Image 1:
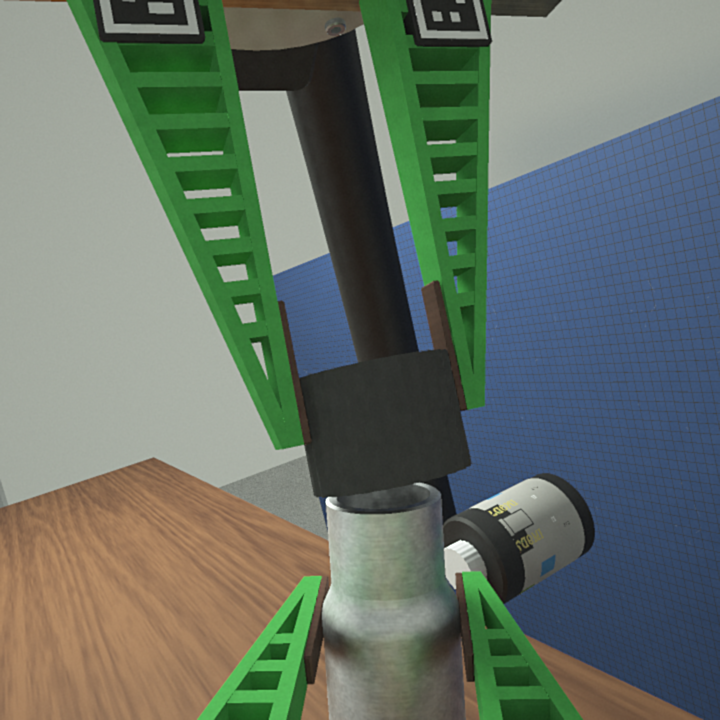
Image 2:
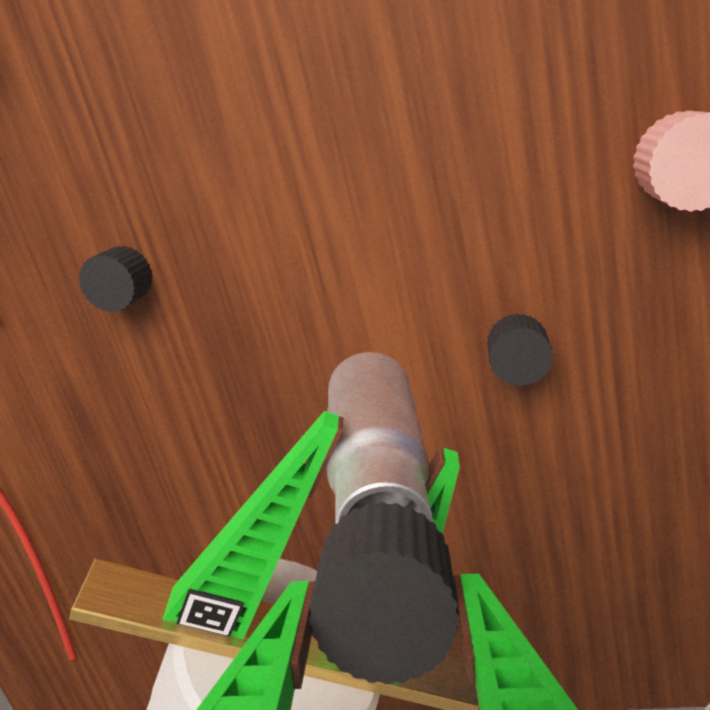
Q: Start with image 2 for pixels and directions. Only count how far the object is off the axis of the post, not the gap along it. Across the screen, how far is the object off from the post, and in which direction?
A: 0.7 mm to the left

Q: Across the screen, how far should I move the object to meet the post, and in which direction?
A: 0.7 mm to the right

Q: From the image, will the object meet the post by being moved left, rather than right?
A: No

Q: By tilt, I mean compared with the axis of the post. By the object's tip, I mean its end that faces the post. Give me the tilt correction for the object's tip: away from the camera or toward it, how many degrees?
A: Toward the camera, 11°

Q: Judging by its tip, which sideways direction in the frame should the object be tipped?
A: Left

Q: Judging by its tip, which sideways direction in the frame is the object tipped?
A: Right

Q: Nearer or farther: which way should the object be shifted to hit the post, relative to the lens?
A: Nearer

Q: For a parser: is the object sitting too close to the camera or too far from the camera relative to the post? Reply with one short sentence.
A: It is too far from the camera.
